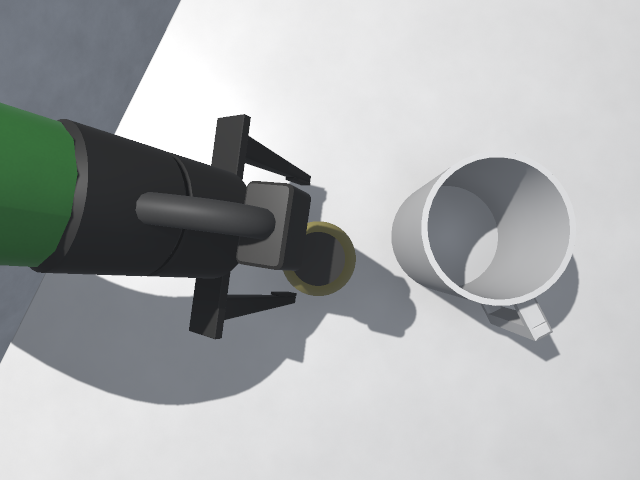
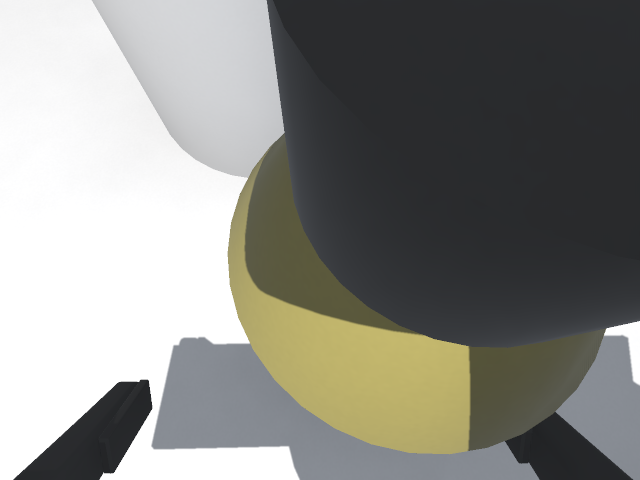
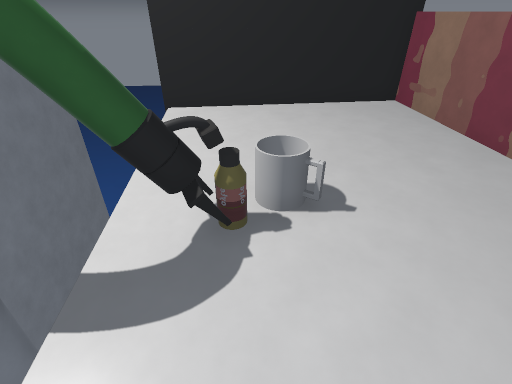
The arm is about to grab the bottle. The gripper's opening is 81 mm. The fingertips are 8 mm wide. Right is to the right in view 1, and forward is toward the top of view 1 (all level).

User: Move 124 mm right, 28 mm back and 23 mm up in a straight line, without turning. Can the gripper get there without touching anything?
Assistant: No
